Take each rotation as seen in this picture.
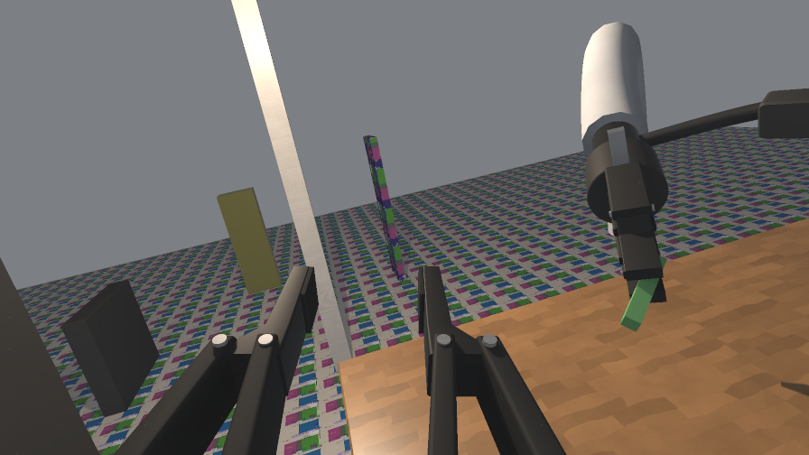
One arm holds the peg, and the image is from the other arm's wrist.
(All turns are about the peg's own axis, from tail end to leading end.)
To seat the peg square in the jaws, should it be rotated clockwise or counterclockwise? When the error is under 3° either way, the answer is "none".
Counterclockwise
